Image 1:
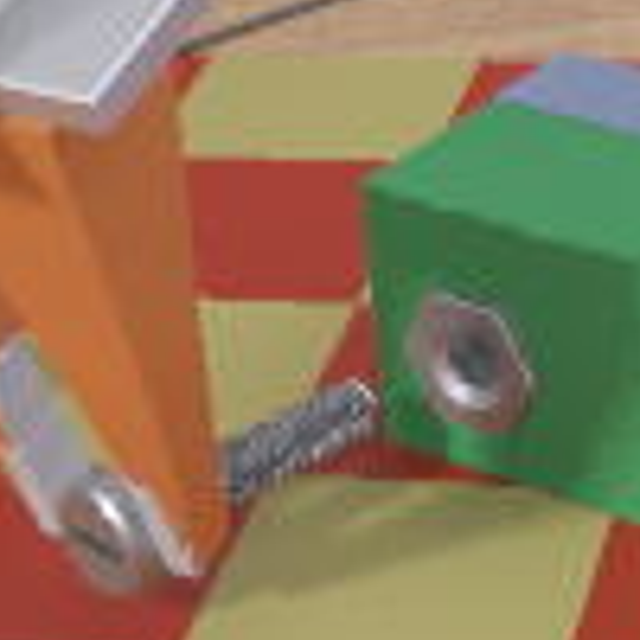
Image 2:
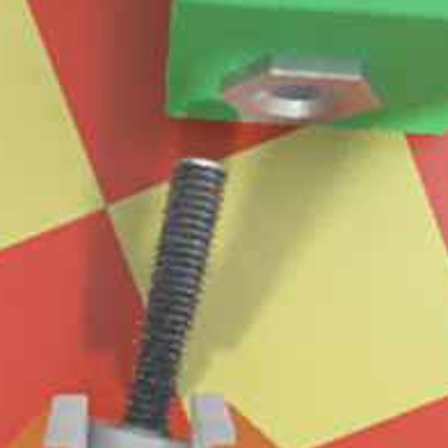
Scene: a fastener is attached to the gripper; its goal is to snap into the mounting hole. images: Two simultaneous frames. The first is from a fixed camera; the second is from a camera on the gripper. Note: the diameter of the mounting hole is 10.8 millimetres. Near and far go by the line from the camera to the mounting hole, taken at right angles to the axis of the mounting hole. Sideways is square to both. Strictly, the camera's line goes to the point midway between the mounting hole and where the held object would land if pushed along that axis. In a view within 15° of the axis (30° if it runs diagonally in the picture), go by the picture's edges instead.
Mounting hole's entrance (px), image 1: (466, 366)
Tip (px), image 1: (359, 405)
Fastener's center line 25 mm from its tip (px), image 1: (238, 468)
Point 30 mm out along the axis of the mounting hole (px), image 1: (343, 453)
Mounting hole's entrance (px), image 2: (299, 102)
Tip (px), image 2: (201, 166)
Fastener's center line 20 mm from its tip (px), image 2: (176, 282)
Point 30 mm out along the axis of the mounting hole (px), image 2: (284, 289)
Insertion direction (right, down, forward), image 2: [0.07, -1.00, -0.06]
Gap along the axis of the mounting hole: 9.6 mm
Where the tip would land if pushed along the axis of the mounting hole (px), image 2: (205, 109)
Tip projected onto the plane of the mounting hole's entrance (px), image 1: (397, 379)
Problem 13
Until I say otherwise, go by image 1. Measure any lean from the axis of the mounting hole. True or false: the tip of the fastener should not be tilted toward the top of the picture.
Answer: False
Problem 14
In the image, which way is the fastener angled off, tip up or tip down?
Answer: Tip down
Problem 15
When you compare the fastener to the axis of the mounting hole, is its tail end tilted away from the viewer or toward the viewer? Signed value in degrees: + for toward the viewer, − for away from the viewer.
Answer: -6
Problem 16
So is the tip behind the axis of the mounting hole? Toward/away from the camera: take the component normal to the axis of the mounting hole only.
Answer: Yes
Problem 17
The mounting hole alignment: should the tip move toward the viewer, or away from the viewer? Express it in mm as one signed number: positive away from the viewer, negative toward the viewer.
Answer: -15.1
